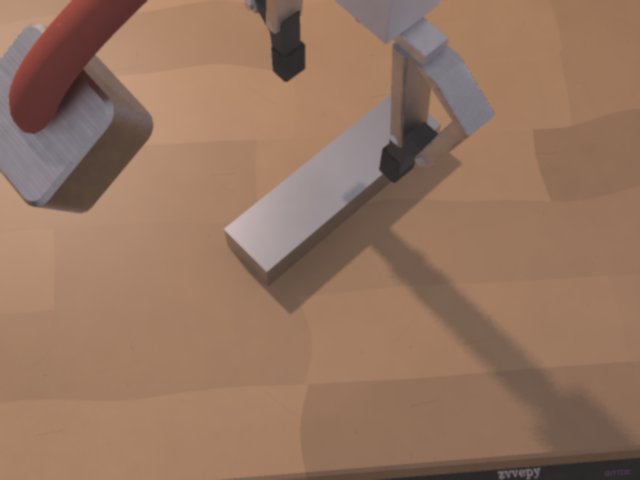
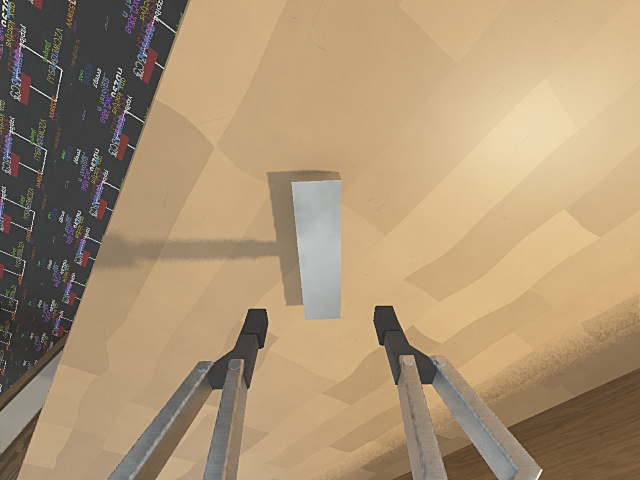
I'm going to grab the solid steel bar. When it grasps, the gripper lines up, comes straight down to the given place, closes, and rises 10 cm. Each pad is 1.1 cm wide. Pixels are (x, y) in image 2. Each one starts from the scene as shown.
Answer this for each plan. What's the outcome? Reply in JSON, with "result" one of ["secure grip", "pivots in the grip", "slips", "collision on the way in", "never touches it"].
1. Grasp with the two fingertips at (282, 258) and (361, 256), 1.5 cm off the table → {"result": "secure grip"}
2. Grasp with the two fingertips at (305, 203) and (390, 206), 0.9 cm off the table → {"result": "collision on the way in"}
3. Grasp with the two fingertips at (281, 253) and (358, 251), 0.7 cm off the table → {"result": "secure grip"}
